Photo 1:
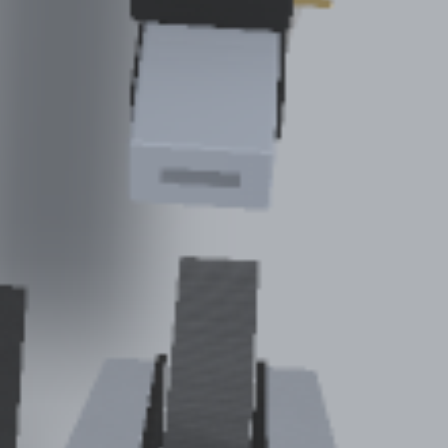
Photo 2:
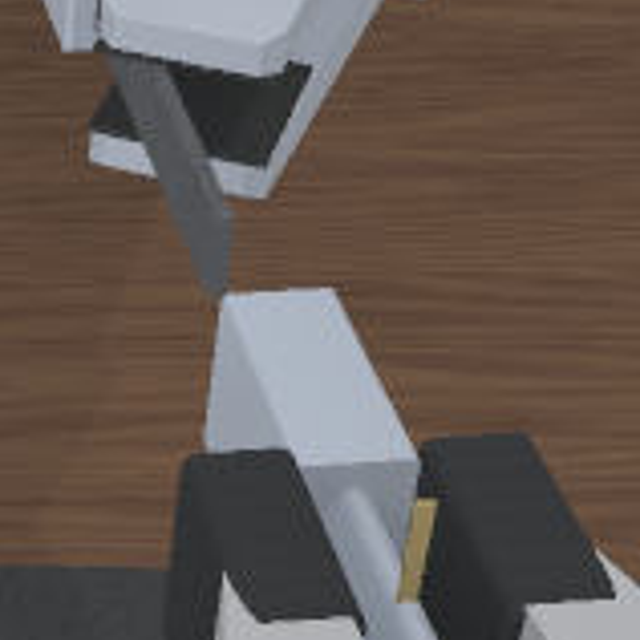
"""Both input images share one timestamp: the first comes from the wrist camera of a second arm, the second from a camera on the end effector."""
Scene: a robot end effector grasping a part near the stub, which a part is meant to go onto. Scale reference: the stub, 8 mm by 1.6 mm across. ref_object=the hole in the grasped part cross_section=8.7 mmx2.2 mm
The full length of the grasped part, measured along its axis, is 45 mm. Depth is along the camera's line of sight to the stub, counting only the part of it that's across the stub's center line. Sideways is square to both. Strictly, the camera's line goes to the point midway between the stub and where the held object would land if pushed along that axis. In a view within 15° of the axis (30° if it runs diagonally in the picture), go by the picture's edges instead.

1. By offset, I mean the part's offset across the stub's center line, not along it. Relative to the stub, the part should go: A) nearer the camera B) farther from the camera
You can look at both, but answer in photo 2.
A
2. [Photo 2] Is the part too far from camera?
Yes
